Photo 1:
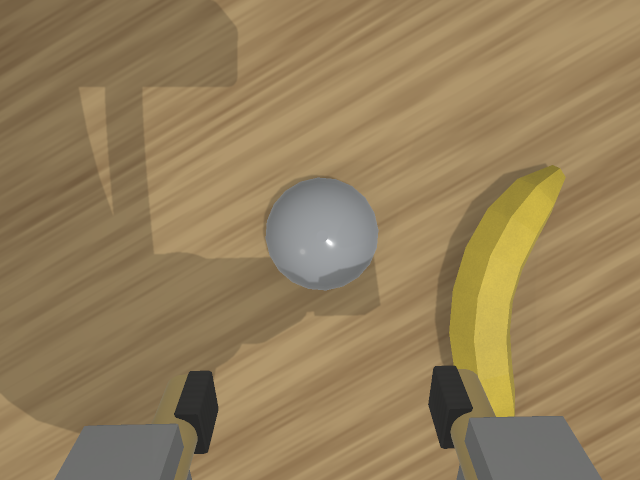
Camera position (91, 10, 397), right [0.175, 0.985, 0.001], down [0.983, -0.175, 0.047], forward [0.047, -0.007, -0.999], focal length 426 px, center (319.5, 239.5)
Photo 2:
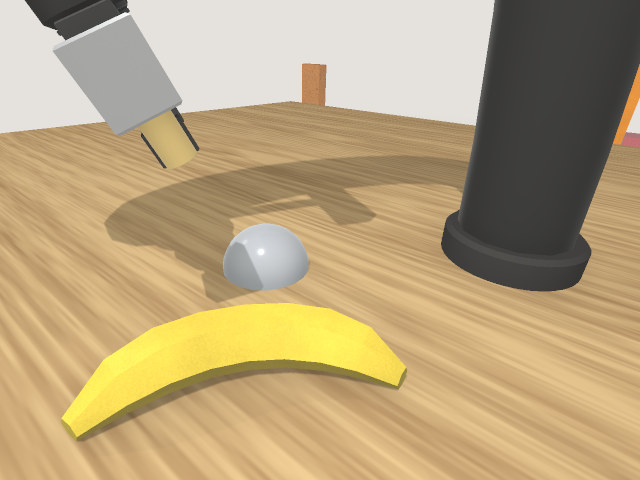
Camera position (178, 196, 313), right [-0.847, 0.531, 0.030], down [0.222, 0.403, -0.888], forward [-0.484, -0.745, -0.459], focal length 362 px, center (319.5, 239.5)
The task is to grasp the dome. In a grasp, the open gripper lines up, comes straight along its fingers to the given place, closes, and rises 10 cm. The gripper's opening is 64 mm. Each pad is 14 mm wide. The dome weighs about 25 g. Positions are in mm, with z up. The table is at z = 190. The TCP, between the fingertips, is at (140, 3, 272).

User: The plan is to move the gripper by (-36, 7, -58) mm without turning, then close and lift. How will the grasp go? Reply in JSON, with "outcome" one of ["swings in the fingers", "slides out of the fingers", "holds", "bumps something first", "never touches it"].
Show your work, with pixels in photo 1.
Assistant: Open fingertips: (250, 252) and (398, 249)
Their height above the table: 24 mm
Way in: clear.
The fingers overlap it by 2 mm from their tips.
They meet a corner or a slope.
That's too steep for friction to hold.
Answer: {"outcome": "slides out of the fingers"}

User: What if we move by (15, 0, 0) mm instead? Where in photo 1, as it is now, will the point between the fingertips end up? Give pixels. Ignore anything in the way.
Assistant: (331, 437)

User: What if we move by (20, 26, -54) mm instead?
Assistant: (390, 373)

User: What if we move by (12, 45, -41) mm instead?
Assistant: (439, 356)

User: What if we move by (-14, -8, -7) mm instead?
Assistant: (289, 341)

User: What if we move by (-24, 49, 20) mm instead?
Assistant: (503, 292)

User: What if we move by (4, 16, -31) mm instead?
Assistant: (367, 357)
